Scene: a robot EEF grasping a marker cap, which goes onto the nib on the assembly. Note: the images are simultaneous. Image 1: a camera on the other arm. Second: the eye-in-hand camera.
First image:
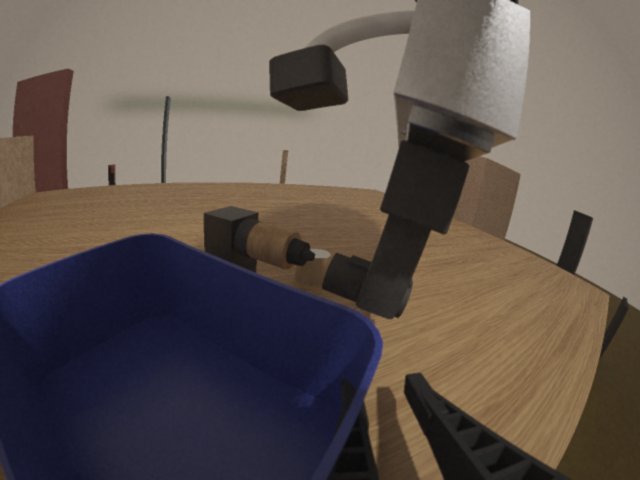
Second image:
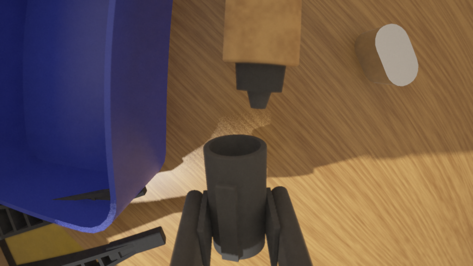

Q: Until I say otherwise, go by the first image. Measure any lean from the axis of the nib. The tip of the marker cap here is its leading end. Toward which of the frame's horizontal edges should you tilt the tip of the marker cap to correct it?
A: Toward the bottom edge
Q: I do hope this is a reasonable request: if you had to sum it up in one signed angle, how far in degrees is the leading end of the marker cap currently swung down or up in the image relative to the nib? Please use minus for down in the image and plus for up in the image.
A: +5°
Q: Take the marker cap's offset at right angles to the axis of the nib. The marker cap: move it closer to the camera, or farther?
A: Farther
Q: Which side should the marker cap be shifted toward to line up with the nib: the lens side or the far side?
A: the far side
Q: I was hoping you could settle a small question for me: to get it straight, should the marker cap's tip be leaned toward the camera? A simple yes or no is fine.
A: No
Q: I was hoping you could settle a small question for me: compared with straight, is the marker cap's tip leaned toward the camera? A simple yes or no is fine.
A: Yes
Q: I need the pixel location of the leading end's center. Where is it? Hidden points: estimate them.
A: (329, 270)
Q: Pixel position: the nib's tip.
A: (313, 257)
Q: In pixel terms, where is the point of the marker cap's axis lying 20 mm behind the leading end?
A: (364, 284)
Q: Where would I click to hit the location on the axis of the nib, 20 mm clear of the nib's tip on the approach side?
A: (346, 266)
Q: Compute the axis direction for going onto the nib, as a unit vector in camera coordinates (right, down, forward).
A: [-0.91, -0.24, 0.34]
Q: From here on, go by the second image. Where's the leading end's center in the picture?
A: (234, 145)
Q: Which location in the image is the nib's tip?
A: (258, 108)
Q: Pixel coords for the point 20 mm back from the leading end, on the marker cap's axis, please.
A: (237, 195)
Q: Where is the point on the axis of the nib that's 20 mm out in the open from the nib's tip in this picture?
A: (254, 167)
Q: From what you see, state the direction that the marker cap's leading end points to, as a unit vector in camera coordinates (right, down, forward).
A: [-0.04, -0.94, -0.34]
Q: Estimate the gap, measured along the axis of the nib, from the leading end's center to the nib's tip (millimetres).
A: 13
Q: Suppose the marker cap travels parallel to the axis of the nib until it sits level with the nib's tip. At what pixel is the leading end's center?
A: (236, 106)
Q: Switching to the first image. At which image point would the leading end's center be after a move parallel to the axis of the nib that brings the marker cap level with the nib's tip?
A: (307, 264)
